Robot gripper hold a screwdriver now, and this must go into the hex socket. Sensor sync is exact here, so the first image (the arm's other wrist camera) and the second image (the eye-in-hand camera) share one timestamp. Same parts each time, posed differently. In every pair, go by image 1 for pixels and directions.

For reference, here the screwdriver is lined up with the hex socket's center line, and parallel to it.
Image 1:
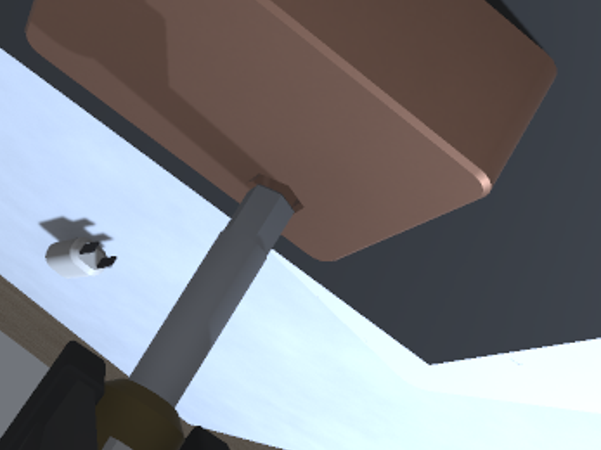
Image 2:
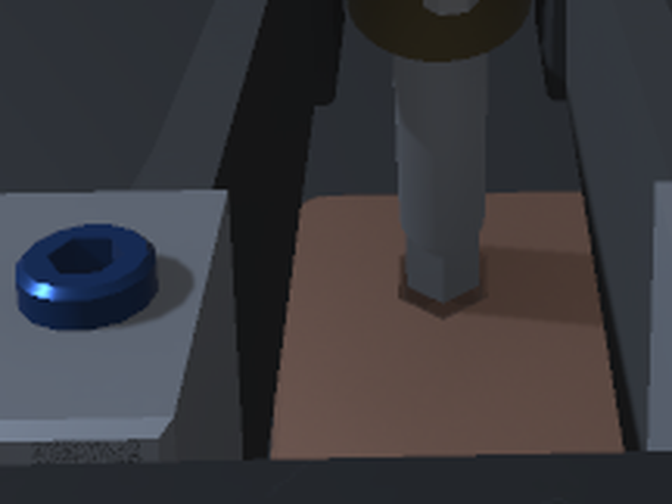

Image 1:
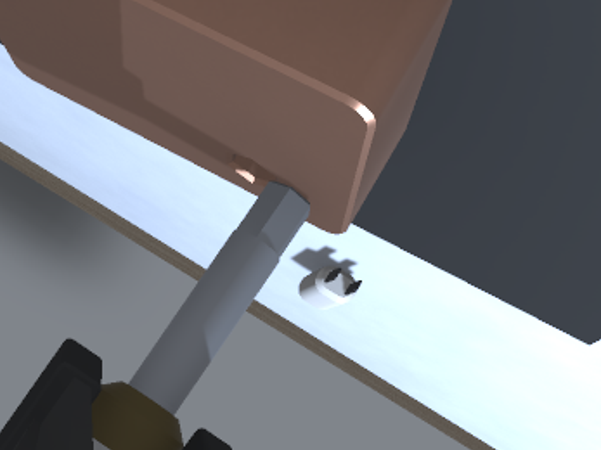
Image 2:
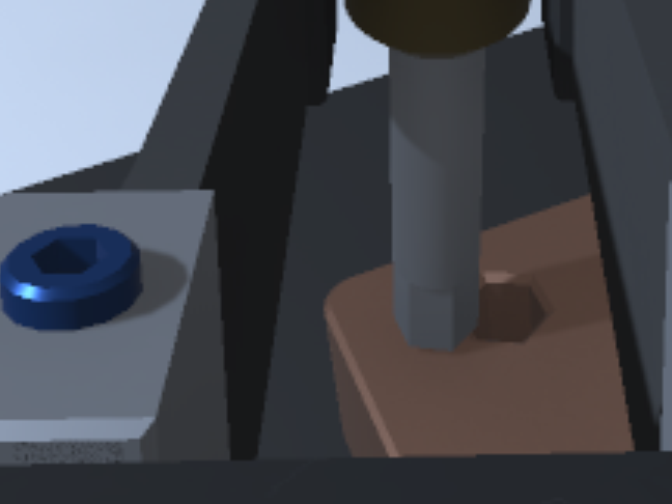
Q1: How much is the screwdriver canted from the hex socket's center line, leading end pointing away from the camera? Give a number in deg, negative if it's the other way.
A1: 1
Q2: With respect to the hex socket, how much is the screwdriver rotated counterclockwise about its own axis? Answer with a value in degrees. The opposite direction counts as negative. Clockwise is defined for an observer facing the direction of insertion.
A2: 0

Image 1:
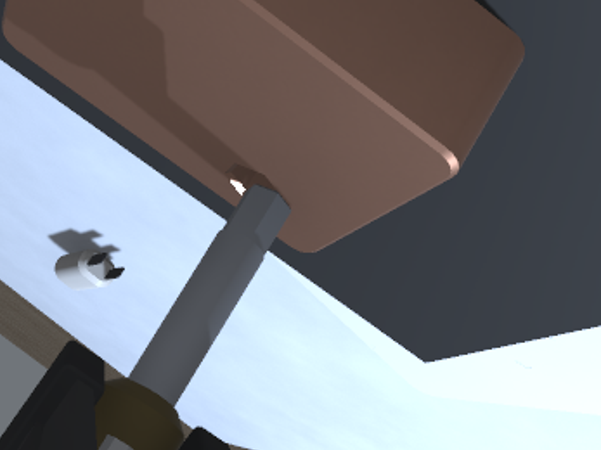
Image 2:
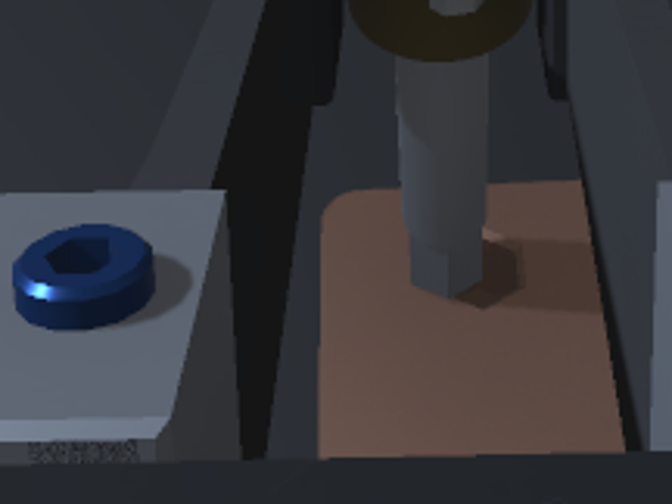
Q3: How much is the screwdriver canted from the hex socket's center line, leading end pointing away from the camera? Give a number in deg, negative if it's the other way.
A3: 0
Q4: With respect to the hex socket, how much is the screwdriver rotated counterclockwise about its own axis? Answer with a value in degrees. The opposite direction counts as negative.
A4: 1

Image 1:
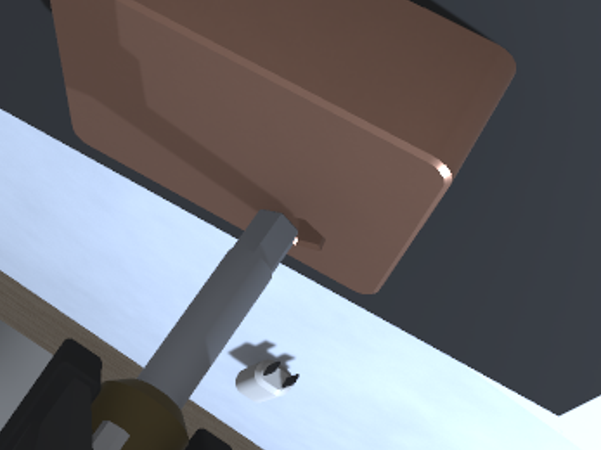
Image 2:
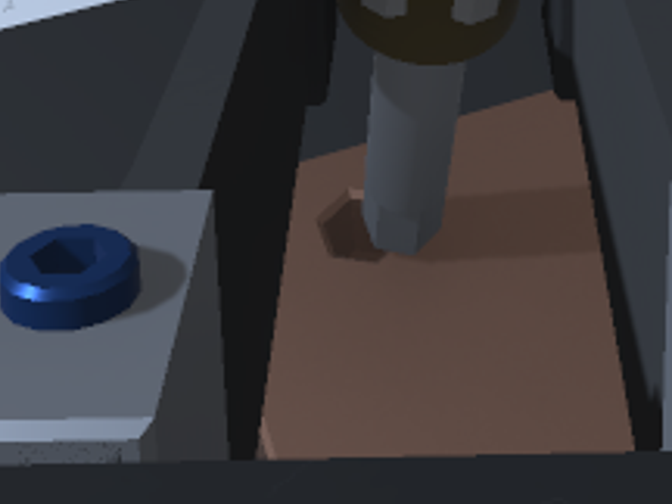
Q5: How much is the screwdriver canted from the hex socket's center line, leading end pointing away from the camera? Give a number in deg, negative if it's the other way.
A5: 8
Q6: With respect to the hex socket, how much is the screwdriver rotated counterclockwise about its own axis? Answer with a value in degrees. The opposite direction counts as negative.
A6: 0

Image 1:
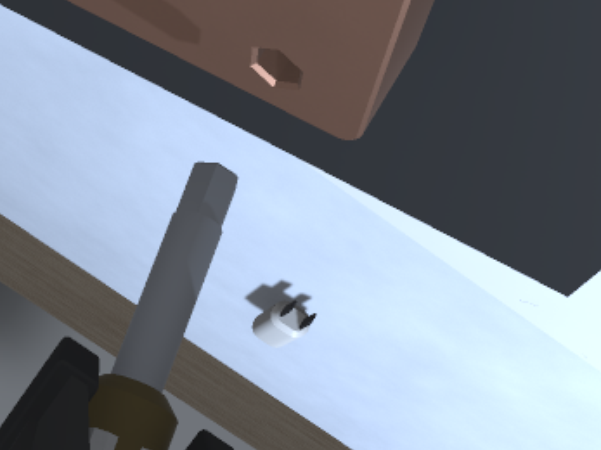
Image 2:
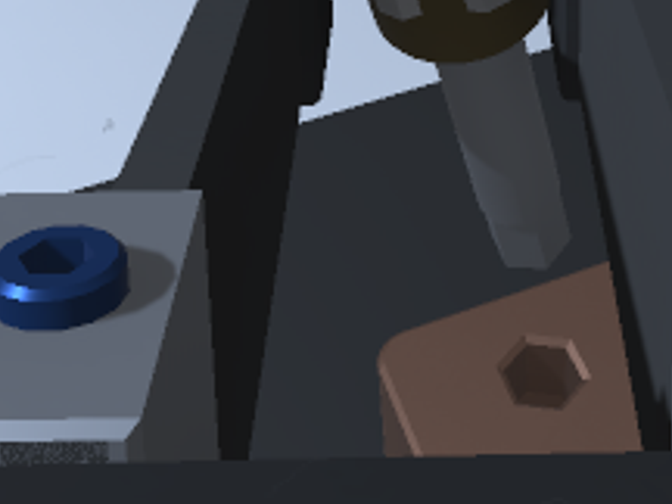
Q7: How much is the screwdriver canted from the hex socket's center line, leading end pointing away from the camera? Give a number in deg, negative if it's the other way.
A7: 5
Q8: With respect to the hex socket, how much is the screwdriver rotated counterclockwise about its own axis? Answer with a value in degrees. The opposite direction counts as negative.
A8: -2

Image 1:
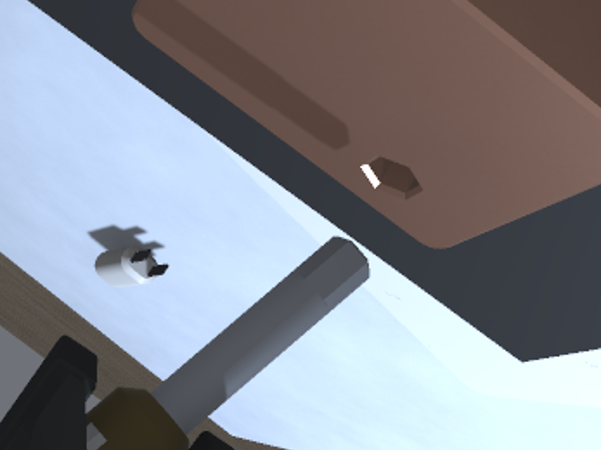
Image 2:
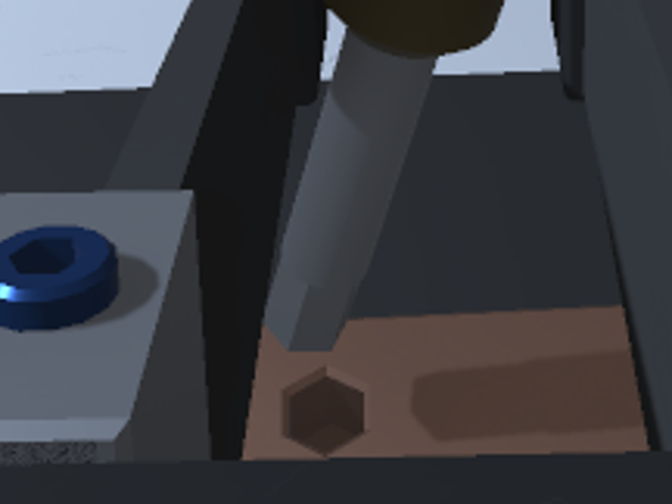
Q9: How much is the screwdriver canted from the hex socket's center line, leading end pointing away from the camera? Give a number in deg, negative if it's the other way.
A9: -5
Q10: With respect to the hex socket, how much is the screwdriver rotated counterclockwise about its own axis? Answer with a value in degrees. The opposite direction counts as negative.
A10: -22
